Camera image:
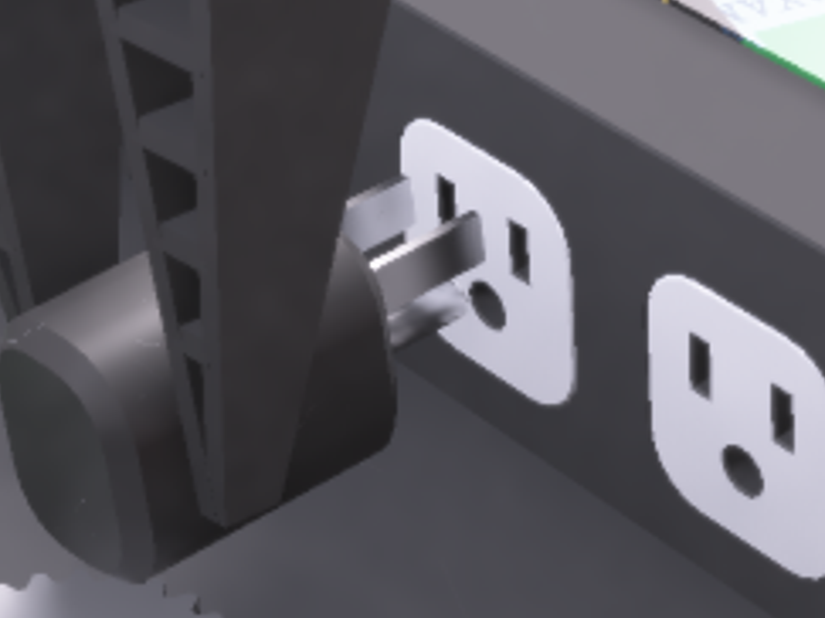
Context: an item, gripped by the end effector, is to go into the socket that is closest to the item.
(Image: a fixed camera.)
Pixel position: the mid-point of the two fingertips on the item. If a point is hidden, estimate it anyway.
(156, 456)
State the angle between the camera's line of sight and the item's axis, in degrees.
60
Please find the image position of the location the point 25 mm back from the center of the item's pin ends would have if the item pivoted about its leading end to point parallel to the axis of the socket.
(282, 346)
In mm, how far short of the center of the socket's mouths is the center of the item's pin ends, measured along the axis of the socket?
4.5 mm
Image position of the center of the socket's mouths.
(485, 264)
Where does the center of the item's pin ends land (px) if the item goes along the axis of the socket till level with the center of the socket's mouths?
(480, 237)
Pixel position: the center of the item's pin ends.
(451, 253)
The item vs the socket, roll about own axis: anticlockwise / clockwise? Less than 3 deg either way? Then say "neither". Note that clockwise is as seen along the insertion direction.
Anticlockwise
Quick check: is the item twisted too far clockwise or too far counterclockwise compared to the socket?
counterclockwise
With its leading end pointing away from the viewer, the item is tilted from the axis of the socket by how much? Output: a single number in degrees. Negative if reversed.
0
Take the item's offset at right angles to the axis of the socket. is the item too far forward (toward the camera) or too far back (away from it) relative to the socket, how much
too far forward, 2.1 mm
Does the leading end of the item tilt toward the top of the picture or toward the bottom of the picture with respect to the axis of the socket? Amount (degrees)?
1 deg down
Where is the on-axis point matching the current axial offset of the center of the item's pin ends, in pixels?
(455, 281)
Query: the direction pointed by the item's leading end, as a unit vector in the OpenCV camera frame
[0.79, -0.38, 0.47]
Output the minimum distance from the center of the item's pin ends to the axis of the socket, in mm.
3.7
